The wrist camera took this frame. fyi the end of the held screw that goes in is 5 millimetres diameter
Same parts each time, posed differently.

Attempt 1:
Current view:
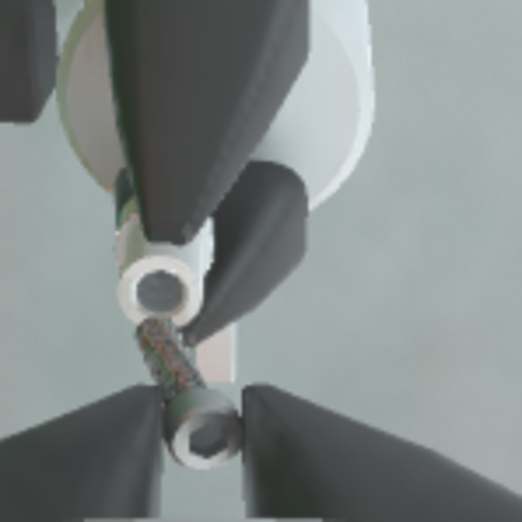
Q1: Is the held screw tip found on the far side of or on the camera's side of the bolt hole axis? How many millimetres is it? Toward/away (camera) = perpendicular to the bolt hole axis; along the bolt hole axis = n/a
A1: camera's side, 3.5 mm

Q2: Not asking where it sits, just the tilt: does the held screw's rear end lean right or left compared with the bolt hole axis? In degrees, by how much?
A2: right, 14°
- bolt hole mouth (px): [160, 294]
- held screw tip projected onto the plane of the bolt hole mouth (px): [160, 270]

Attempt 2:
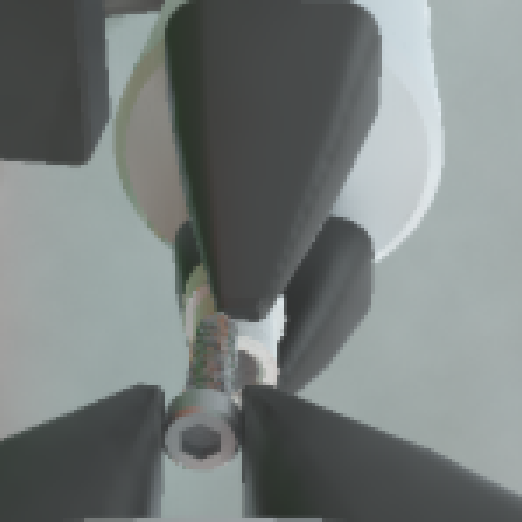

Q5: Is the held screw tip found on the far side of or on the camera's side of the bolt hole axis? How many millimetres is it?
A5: camera's side, 10.8 mm

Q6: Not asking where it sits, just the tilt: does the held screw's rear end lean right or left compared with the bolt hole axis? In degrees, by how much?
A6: left, 3°
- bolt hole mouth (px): [233, 372]
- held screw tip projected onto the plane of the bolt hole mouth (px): [218, 298]

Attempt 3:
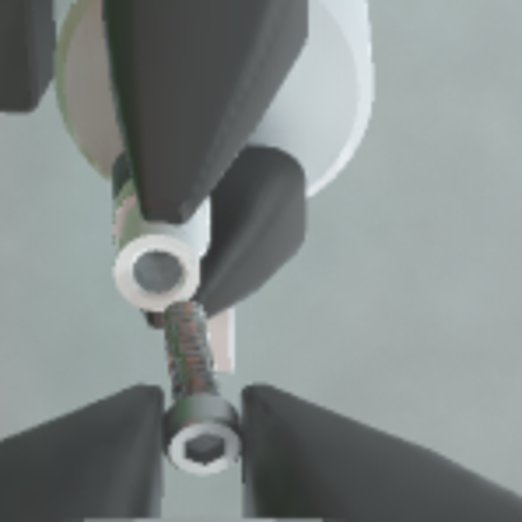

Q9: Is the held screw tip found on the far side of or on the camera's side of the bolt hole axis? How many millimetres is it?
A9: camera's side, 2.5 mm

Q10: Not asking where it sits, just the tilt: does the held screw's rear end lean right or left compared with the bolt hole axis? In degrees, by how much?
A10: right, 6°
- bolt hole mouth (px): [157, 273]
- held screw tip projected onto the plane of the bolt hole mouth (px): [185, 258]

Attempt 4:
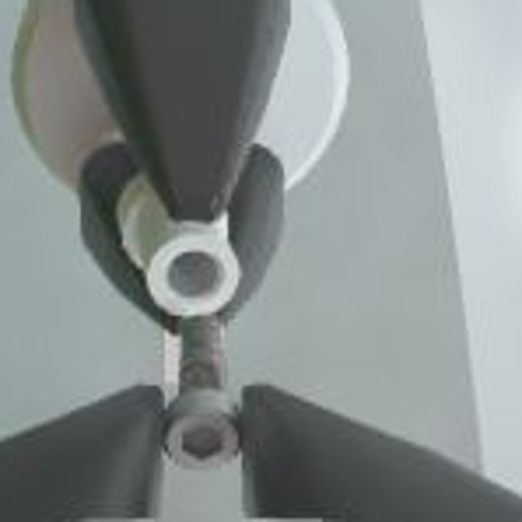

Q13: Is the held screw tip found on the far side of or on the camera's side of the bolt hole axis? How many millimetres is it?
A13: far side, 3.8 mm

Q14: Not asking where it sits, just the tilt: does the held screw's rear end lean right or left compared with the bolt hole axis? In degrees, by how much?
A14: left, 9°
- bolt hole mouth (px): [193, 276]
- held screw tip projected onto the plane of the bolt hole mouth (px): [192, 305]

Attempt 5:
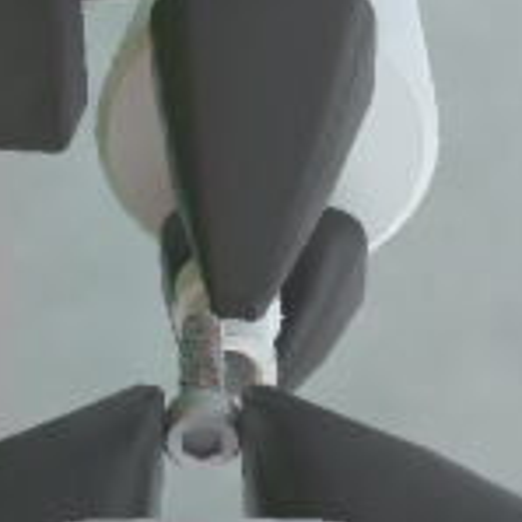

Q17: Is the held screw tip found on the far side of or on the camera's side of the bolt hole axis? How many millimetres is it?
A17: camera's side, 7.8 mm

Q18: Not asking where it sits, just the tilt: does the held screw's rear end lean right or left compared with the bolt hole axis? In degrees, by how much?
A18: 0°
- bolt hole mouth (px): [230, 375]
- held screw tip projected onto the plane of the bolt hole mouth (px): [202, 320]

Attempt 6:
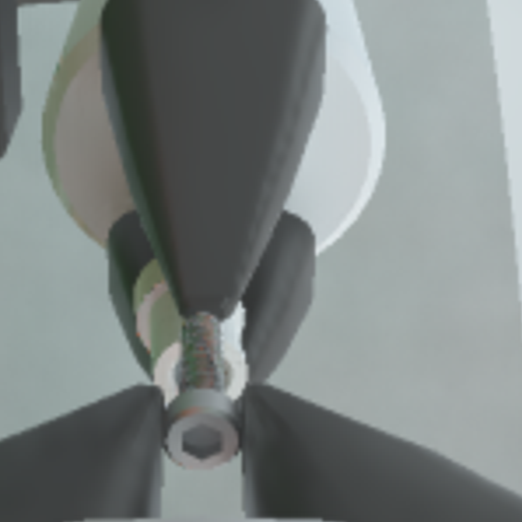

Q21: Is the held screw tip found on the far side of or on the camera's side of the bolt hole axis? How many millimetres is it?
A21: camera's side, 7.2 mm

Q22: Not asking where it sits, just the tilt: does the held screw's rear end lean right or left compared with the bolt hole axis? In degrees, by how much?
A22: left, 5°
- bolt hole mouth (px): [200, 376]
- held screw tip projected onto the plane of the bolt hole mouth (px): [200, 323]
